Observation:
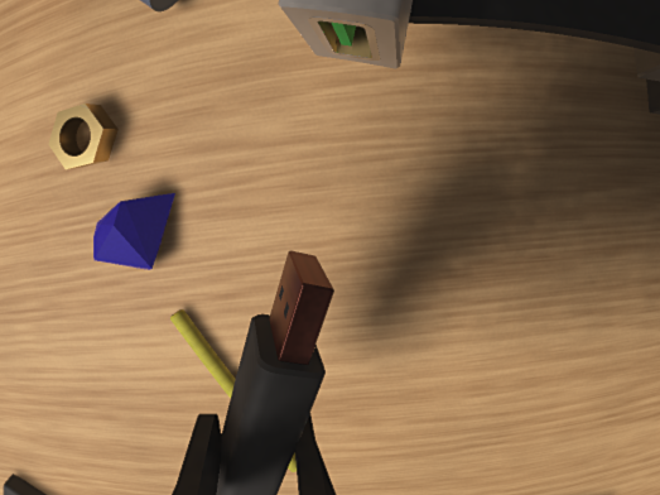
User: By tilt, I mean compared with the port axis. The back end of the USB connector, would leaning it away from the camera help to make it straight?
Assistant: No

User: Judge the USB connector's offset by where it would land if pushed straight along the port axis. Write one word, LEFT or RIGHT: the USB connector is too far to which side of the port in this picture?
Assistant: RIGHT

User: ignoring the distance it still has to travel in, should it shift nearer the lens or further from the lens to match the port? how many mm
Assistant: nearer the lens, 6 mm

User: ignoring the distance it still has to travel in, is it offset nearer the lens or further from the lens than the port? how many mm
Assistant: further from the lens, 6 mm

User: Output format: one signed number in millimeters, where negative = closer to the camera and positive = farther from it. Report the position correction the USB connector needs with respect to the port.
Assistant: -6

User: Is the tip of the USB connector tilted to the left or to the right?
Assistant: The tip is tilted to the right.

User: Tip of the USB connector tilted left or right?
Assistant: Right
